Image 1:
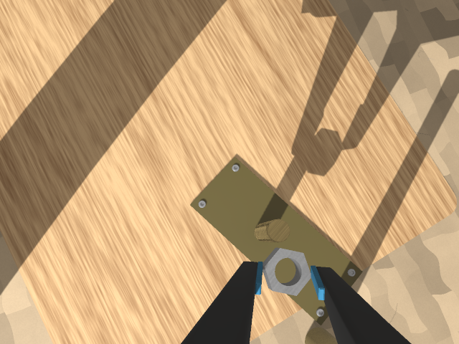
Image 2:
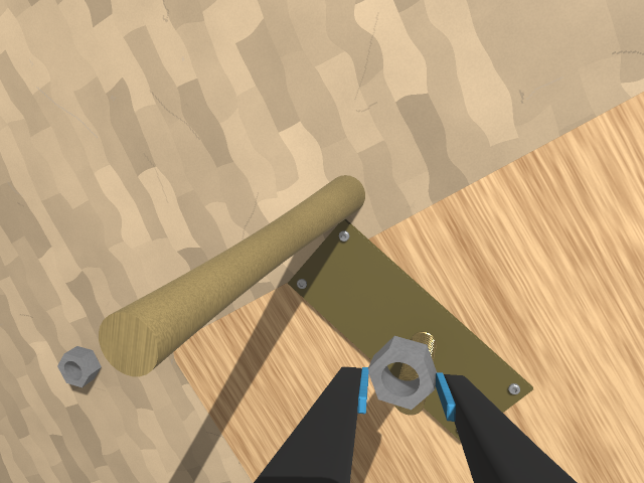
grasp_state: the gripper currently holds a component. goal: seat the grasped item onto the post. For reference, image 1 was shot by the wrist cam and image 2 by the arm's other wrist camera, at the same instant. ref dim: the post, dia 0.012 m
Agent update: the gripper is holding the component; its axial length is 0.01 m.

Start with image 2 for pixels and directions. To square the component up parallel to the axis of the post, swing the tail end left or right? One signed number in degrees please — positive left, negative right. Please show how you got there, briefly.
Leading end at [405, 364]
10 mm back along its center line: [400, 379]
If it were straight, that would be at [400, 379]
The difference has a component of 0.2 px left
At about 3.17 px/mm, that's 0.2 / 3.17 = 0.1 mm
Its tail end leans asin(0.1 / 10) = 1° that way, so its leading end points right
Answer: -1
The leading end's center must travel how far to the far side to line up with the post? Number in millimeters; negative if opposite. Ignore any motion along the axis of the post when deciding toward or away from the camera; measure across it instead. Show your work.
Image 2: leading end at [405, 364], post at [408, 401]
Image 1: leading end at [283, 269], post at [279, 230]
Let g be the gap along the axis, d the offset away from image 2's camera, and s the offset to the right in image 2
s ≈ -4.4 mm
In image 2 it looks -11.4 mm out along the axis: 0.55 g + 0.83 d + 0.02 s = -11.4
In image 1 it looks 18.7 mm across the axis (down is positive): -0.94 d - 0.35 s = 18.7
Solving: g = 7.0 mm, d = -18.3 mm
Answer: 18.3
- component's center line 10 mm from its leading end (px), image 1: [288, 271]
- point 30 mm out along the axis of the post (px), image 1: [294, 228]
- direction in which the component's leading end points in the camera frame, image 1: [-0.08, 0.18, 0.98]
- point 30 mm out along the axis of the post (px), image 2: [394, 455]
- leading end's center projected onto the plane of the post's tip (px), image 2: [408, 354]
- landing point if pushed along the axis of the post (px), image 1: [279, 268]
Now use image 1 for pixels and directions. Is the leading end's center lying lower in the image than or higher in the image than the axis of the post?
lower
